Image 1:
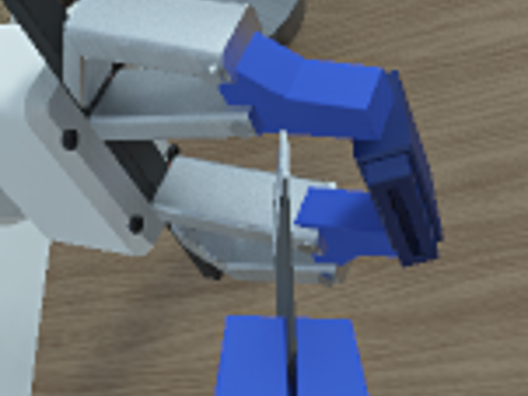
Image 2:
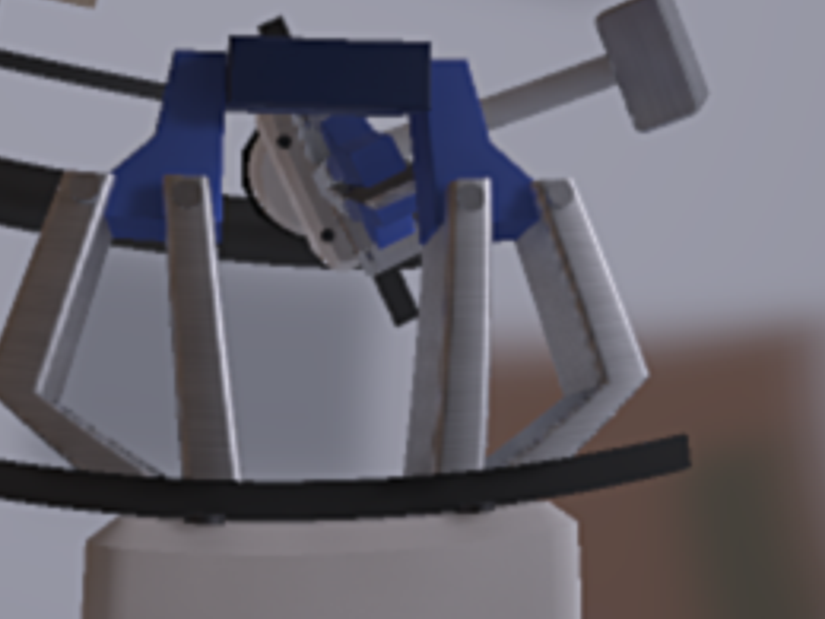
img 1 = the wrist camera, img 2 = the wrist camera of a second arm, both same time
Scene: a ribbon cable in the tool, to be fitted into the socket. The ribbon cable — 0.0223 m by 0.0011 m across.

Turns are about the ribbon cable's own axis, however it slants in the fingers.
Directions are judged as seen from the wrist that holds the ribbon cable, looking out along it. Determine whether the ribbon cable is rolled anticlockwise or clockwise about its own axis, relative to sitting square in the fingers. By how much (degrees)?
3° anticlockwise

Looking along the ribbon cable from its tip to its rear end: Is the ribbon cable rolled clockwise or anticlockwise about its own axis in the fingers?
clockwise

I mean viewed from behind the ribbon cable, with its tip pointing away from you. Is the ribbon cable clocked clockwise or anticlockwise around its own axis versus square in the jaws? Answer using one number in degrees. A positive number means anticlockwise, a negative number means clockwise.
3
